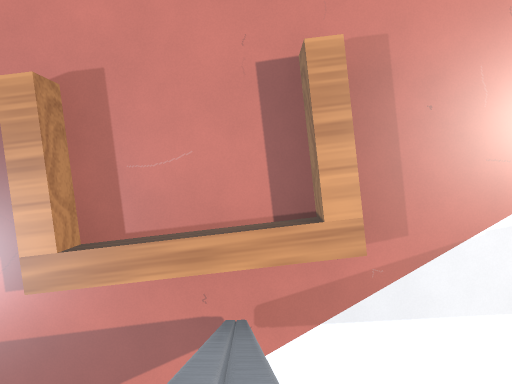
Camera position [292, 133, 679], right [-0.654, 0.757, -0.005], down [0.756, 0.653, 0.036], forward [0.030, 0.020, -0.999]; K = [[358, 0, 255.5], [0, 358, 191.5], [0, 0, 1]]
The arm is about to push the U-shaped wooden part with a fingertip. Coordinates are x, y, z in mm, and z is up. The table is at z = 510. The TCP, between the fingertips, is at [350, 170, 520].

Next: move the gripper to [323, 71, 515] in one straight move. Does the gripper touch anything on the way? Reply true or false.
true
